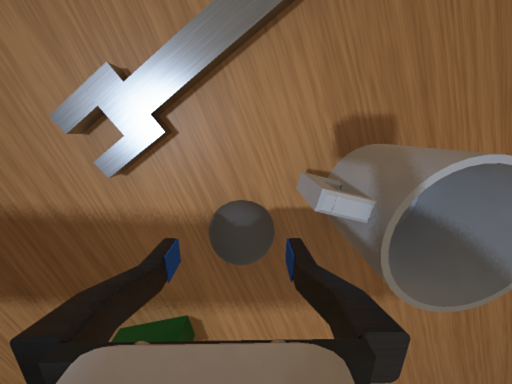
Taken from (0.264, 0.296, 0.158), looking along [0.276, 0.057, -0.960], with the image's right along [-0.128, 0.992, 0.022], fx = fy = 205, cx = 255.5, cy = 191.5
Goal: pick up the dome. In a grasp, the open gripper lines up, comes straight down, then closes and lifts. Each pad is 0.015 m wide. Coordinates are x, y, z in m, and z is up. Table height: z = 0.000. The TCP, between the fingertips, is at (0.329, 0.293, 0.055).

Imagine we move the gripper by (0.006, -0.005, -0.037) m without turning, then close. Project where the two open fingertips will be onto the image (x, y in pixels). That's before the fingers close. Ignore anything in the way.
(190, 228) and (270, 228)

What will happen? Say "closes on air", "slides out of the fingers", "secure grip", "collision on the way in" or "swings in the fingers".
slides out of the fingers
